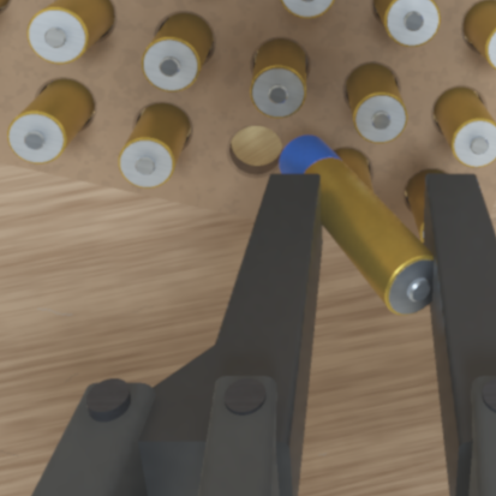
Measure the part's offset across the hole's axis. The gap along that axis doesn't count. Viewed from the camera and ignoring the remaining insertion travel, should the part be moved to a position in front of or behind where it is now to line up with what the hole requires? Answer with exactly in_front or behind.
behind

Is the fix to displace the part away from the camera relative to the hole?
Yes

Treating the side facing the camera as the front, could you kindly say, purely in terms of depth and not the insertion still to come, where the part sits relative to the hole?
In front of it

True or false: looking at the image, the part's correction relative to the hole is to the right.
False

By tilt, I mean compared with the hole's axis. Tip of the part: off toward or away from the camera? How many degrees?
Toward, 3°

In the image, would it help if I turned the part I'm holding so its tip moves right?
Yes

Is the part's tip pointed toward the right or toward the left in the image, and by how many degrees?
Toward the left, 23°
